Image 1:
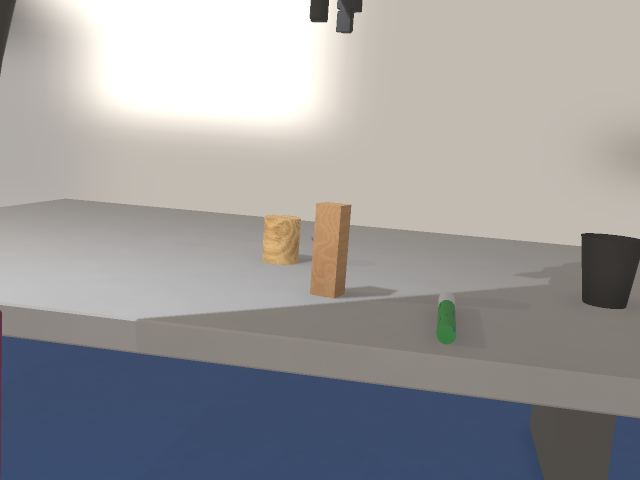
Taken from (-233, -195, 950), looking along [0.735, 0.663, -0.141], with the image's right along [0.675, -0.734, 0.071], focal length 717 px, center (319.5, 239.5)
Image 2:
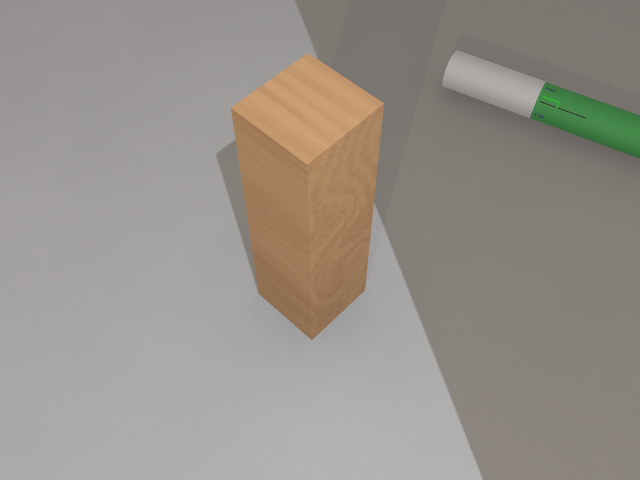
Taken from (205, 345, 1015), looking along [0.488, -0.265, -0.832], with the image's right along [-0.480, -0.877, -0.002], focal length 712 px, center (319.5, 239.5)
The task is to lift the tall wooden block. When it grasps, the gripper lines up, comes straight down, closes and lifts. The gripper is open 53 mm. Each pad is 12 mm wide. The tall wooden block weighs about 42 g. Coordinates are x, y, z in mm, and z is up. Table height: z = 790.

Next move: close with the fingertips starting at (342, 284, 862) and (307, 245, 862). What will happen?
A finger catches its edge, and pushes it aside.
